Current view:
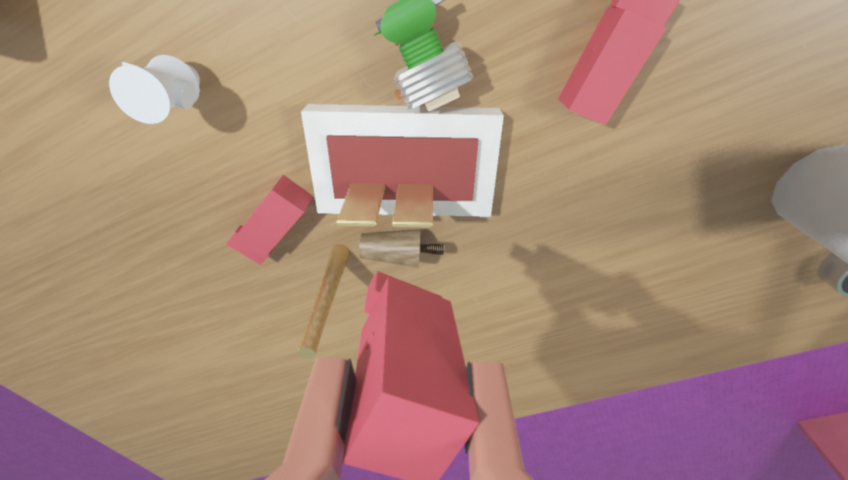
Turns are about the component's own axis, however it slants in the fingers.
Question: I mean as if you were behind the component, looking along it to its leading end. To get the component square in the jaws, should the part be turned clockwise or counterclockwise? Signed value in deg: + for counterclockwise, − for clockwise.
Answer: 25.0
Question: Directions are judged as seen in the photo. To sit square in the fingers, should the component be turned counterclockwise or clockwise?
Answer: counterclockwise
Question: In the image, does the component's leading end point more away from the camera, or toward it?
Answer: away
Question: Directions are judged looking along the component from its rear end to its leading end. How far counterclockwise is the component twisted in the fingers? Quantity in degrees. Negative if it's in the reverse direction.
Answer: -25.0
